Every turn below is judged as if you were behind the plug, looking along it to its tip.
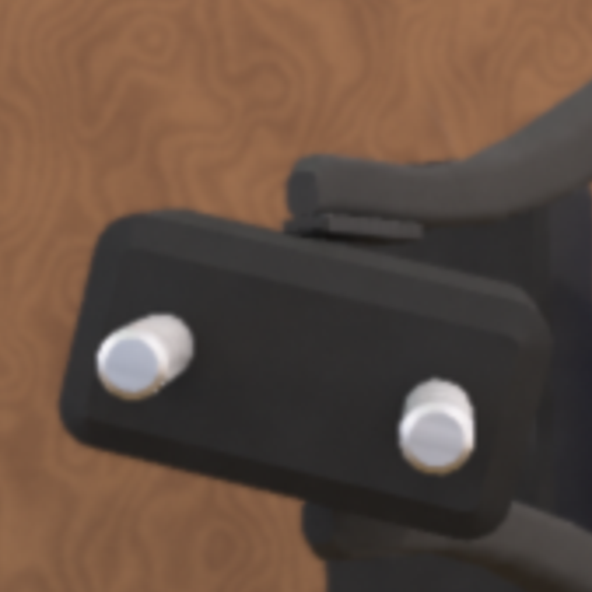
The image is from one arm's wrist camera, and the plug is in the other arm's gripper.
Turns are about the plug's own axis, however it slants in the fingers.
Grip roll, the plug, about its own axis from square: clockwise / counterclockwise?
Counterclockwise
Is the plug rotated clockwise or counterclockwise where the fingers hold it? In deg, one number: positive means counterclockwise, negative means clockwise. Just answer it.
17
